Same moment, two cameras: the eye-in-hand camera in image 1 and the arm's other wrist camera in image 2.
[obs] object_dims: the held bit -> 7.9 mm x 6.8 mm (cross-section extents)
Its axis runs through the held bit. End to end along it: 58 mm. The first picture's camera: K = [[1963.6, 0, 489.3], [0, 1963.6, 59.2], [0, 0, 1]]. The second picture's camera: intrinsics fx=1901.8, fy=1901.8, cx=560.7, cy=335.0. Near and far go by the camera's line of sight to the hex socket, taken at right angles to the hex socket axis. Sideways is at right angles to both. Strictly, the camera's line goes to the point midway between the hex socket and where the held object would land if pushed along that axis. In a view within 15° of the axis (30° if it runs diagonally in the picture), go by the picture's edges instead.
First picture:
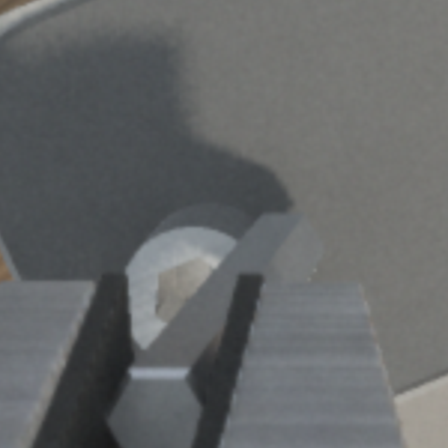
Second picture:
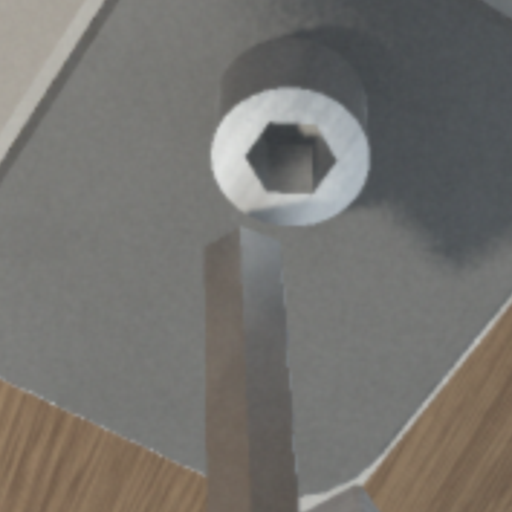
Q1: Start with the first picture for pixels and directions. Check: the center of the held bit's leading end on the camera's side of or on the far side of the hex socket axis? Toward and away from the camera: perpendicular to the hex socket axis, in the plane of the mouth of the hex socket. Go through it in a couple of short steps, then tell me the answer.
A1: The first picture: tip at (285, 248), hex socket at (194, 299)
The second picture: tip at (244, 259), hex socket at (290, 158)
Let g be the gap along the axis, d the offset away from the first picture's camera, and s the offset to the right in the first picture
s ≈ 5.2 mm
In the first picture it looks -8.3 mm out along the axis: 0.3 g + 0.95 d - 0.04 s = -8.3
In the second picture it looks 9.3 mm out along the axis: 0.48 g - 0.87 d + 0.1 s = 9.3
Solving: g = 1.8 mm, d = -9.1 mm
Answer: Camera's side
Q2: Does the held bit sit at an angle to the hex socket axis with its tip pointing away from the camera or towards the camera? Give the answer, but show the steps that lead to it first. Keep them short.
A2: If it were straight, the held bit would be seen about 15° from end-on
It's seen about 14° from end-on
Its tail end leans 15 - 14 = 1° towards the camera, so its tip points away from the camera
Answer: Away
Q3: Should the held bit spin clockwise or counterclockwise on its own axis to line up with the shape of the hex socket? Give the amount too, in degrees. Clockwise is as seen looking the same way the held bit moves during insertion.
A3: Counterclockwise, 23°
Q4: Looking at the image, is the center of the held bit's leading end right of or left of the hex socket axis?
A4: Right
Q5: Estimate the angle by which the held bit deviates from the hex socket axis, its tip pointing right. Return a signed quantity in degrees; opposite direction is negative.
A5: +3
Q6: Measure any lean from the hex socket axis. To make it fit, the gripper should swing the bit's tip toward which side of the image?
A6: Left
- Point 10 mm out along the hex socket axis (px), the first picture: (176, 328)
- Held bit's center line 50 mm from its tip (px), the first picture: (183, 388)
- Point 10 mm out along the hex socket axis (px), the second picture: (290, 214)
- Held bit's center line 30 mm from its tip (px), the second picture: (252, 465)
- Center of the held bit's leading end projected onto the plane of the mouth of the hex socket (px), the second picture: (244, 249)
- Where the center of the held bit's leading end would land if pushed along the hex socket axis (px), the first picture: (287, 243)
